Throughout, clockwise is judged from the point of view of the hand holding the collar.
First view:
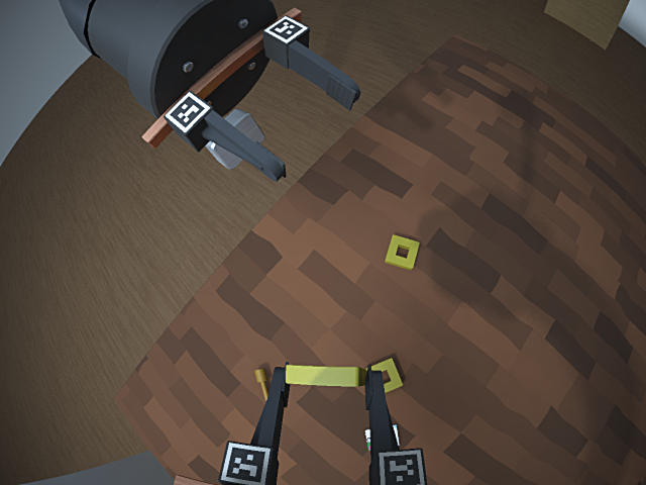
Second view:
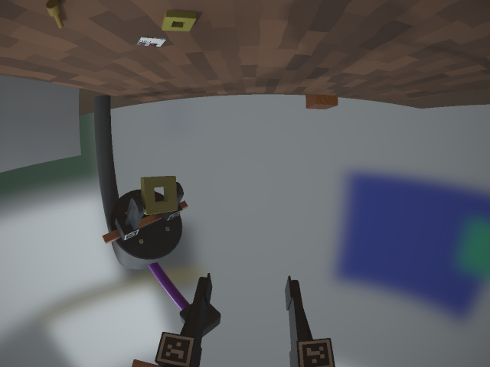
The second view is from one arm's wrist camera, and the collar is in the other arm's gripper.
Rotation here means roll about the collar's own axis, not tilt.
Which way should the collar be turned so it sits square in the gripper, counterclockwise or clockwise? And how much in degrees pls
Clockwise, 13°
